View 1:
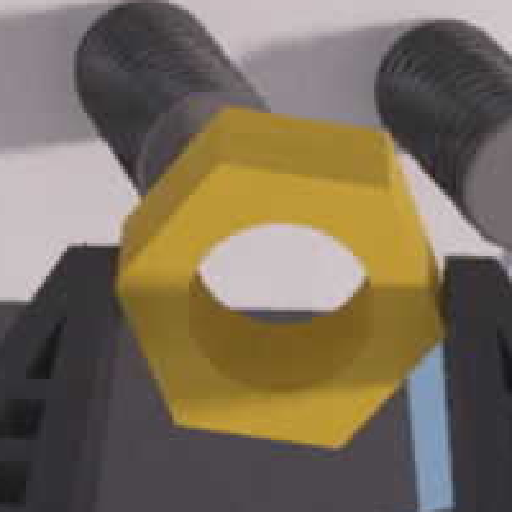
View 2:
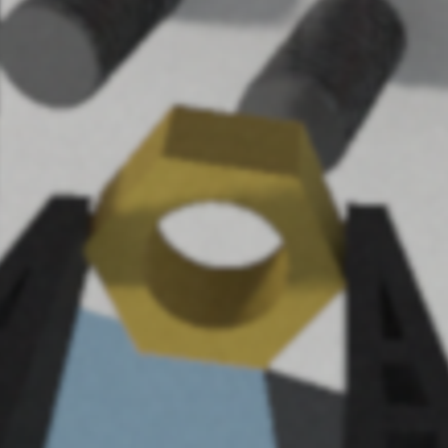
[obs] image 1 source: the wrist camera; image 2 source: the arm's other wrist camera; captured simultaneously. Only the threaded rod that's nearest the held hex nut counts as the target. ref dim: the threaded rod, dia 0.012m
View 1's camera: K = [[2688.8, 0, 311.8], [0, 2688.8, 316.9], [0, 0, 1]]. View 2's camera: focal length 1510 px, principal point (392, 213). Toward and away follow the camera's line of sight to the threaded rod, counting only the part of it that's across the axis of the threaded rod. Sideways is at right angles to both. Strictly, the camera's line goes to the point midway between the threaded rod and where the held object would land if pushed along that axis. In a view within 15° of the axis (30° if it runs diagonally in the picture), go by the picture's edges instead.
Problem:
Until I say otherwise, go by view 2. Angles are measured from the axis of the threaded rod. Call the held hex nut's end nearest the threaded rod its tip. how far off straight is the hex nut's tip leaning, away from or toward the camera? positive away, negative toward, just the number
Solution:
+10°
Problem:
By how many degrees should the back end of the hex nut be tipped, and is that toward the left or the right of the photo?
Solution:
13°, toward the left.
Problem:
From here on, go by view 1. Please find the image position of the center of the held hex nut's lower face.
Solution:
(282, 244)
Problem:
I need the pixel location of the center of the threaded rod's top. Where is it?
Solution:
(214, 167)
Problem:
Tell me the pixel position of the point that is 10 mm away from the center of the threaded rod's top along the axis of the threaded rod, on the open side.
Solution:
(250, 218)
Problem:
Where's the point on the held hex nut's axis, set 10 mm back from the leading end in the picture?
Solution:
(280, 308)
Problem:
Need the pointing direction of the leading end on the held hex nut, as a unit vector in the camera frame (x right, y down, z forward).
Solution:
[0.00, -0.44, 0.90]
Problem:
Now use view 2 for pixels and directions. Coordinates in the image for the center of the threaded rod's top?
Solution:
(288, 132)
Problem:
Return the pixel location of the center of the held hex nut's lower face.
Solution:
(224, 207)
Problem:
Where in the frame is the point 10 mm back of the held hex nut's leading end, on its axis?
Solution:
(215, 267)
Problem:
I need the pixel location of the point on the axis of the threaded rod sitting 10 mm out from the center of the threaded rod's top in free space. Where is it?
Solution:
(253, 182)
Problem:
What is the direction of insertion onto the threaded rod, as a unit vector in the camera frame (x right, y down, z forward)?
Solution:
[0.27, -0.51, 0.82]
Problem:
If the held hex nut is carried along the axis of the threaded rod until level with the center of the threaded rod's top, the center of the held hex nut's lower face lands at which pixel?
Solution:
(279, 129)
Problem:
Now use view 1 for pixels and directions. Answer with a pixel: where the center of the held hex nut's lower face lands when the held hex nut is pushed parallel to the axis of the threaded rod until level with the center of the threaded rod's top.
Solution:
(227, 167)
